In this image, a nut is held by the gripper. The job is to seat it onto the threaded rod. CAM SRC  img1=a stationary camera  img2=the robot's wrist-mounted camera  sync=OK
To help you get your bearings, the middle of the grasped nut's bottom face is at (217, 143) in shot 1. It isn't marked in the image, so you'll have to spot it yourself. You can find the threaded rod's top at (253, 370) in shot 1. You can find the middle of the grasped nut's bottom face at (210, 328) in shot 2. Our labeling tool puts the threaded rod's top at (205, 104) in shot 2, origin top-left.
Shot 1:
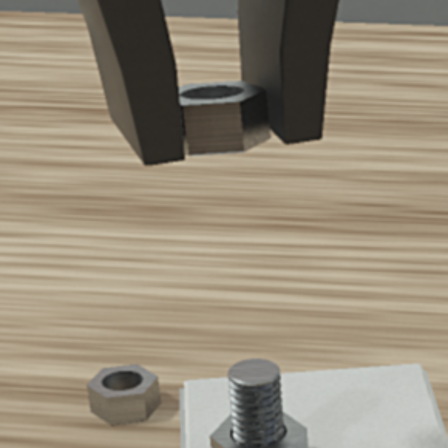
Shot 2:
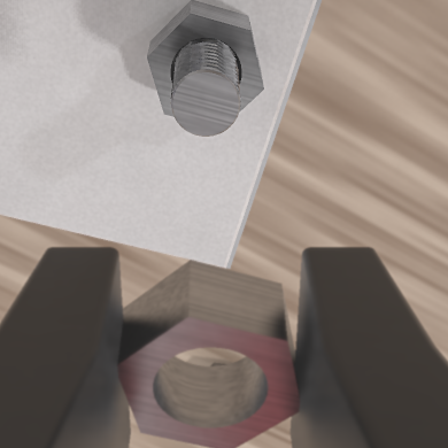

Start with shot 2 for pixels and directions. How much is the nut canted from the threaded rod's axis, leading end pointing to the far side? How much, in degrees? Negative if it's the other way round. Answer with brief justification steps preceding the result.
If it were straight, the nut would be seen about 36° from end-on
It's seen about 42° from end-on
Its rear end leans 42 - 36 = 6° to the far side, so its leading end points to the near side
Answer: -6

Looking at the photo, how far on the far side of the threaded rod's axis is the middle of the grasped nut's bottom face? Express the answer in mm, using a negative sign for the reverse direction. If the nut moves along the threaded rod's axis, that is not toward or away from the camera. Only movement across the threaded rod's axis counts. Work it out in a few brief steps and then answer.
Shot 2: leading end at (210, 328), threaded rod at (205, 104)
Shot 1: leading end at (217, 143), threaded rod at (253, 370)
Let g be the gap along the axis, d the offset away from shot 2's camera, and s the offset to the right in shot 2
s ≈ 0.8 mm
In shot 2 it looks 22.3 mm out along the axis: 0.35 g + 0.94 d - 0.01 s = 22.3
In shot 1 it looks 39.1 mm out along the axis: 0.88 g + 0.46 d - 0.13 s = 39.1
Solving: g = 39.9 mm, d = 8.9 mm
Answer: +8.9

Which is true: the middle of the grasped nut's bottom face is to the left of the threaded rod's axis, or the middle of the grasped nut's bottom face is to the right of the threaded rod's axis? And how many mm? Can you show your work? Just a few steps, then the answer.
Leading end at (210, 328), threaded rod at (205, 104)
Gap along the axis ≈ 40.0 mm
Pushed straight on, it lands at (210, 164)
Its miss has a component of 5.4 px right
Scale that way ≈ 7.1 px/mm
Offset = 5.4 / 7.1 = 0.8 mm
Answer: right, 0.8 mm

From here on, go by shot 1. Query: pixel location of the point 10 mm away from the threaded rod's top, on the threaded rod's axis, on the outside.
(250, 321)

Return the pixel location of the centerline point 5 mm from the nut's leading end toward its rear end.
(214, 113)

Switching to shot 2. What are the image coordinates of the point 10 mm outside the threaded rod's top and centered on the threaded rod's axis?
(205, 132)

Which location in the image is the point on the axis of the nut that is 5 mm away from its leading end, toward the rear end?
(210, 363)

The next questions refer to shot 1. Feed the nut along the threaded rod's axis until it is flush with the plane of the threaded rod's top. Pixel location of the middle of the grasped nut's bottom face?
(235, 349)
